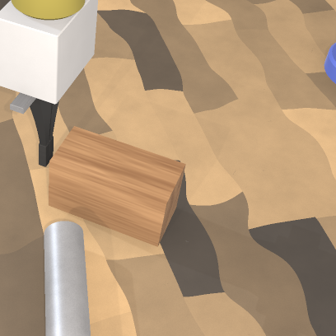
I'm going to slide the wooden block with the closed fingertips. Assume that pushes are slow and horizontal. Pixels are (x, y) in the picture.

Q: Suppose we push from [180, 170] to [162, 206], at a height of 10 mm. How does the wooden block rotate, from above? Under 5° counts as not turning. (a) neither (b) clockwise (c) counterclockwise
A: b

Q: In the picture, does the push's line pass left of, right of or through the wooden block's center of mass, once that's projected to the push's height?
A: Right of it

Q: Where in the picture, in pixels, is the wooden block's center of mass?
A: [115, 185]

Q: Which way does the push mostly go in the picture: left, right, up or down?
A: down
